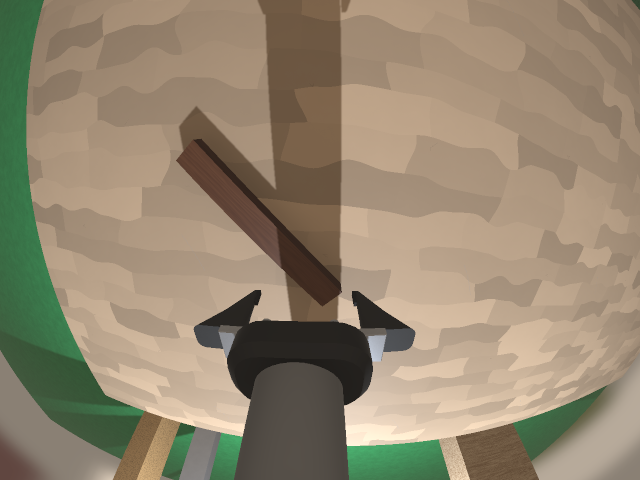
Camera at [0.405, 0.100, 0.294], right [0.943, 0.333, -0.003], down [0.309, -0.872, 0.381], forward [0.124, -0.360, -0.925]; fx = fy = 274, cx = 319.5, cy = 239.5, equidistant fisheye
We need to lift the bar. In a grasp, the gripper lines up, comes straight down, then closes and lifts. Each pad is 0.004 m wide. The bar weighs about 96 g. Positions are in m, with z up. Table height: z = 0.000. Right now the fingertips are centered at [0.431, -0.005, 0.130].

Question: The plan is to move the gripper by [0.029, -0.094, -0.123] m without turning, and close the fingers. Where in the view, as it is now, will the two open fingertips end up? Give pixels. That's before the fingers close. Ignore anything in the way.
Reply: [284, 303] and [334, 304]

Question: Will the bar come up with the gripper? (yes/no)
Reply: no

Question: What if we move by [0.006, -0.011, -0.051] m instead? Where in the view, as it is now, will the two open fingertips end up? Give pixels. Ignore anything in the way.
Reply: [275, 272] and [347, 273]

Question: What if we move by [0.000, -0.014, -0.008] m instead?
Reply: [259, 301] and [343, 302]
